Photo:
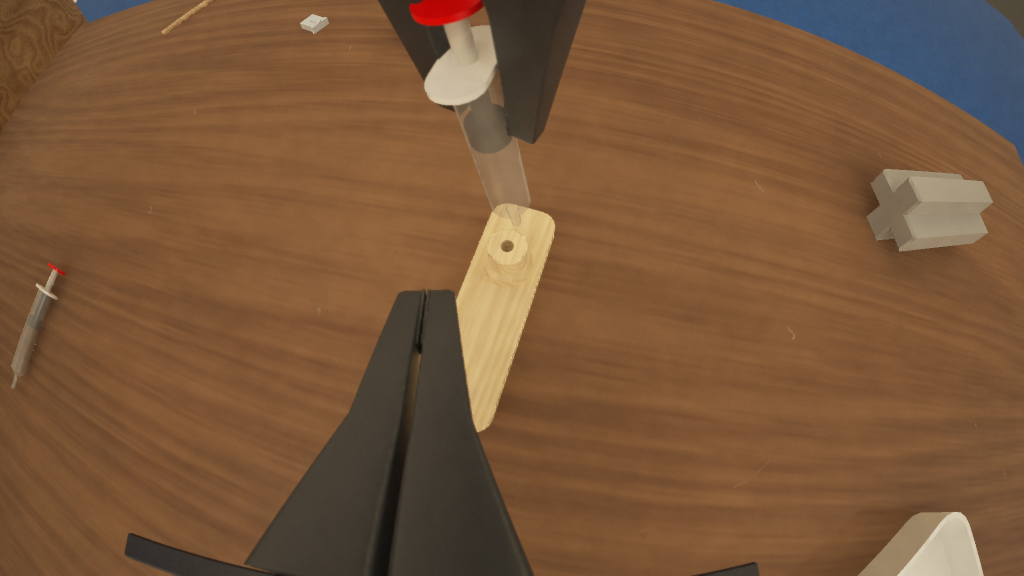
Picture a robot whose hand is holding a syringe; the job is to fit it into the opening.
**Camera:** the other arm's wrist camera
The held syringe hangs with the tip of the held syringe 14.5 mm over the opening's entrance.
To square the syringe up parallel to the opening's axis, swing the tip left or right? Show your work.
Tip at (516, 222)
50 mm back along its center line: (482, 109)
If it were straight, that would be at (514, 106)
The difference has a component of 32.4 px left
At about 4.63 px/mm, that's 32.4 / 4.63 = 7.0 mm
Its top leans asin(7.0 / 50) = 8° that way, so its tip points right
=> Left
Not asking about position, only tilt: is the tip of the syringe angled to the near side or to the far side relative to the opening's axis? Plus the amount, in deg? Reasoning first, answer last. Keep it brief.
Tip at (516, 222)
50 mm back along its center line: (482, 109)
If it were straight, that would be at (514, 106)
The difference has a component of 0.1 px to the near side
At about 3.18 px/mm, that's 0.1 / 3.18 = 0.0 mm
Its top leans asin(0.0 / 50) = 0° that way
=> 0°
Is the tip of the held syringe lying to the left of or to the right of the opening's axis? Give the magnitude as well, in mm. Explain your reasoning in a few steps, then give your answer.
Tip at (516, 222), opening at (507, 246)
Gap along the axis ≈ 14.5 mm
Pushed straight in, it lands at (517, 244)
Its miss has a component of 10.1 px right
Scale that way ≈ 2.97 px/mm
Offset = 10.1 / 2.97 = 3.4 mm
=> Right, 3.4 mm
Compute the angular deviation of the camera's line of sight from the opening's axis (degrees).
28°
